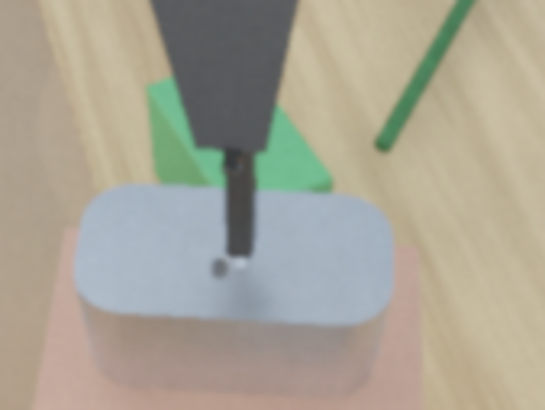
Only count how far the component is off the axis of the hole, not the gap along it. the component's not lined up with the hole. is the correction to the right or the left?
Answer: to the left

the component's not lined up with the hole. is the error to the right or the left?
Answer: to the right

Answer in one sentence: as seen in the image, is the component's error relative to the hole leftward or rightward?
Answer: Its error is rightward.
